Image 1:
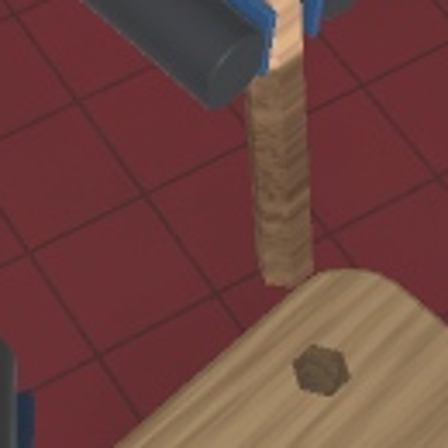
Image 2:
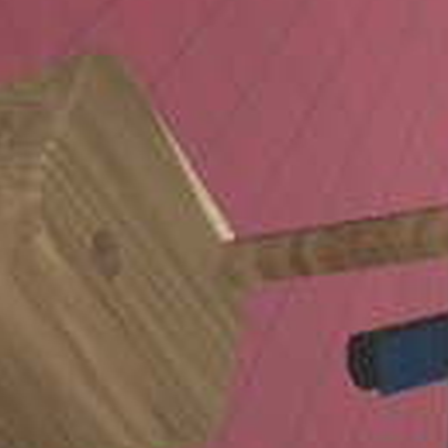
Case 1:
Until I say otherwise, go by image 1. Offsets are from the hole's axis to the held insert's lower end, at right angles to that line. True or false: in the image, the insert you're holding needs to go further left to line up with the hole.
False
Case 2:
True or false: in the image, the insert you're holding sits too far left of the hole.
True
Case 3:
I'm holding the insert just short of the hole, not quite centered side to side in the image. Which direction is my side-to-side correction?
Rightward.
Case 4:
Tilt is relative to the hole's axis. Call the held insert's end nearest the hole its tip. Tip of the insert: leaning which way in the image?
Right
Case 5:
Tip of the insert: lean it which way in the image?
Left
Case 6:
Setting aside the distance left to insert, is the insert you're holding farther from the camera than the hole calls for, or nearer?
Farther
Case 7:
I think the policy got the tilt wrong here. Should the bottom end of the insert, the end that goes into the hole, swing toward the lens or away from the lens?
away
